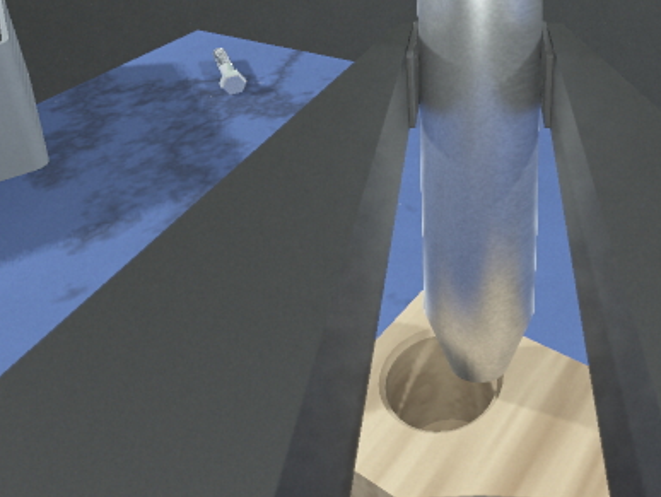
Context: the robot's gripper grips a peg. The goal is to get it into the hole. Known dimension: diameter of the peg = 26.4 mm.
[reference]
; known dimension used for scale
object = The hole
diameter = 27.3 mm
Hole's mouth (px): (441, 375)
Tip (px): (479, 360)
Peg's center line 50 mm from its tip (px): (479, 171)
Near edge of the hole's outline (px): (442, 426)
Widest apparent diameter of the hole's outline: 113 px
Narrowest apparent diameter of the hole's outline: 94 px
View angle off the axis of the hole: 40.7°
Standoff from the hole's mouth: 2.9 mm
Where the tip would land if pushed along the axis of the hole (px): (479, 369)

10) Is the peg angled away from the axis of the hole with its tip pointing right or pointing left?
Left

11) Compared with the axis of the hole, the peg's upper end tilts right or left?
Right

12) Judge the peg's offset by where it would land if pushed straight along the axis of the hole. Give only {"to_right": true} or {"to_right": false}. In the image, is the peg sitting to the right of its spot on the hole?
{"to_right": true}

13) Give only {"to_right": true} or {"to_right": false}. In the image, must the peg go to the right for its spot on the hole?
{"to_right": false}

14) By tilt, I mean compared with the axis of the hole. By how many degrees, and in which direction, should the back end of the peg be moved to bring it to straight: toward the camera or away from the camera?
9.1°, toward the camera

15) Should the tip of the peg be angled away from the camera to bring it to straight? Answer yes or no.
yes

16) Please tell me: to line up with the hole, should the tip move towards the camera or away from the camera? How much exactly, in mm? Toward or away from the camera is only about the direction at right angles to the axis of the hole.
Towards, 0.8 mm
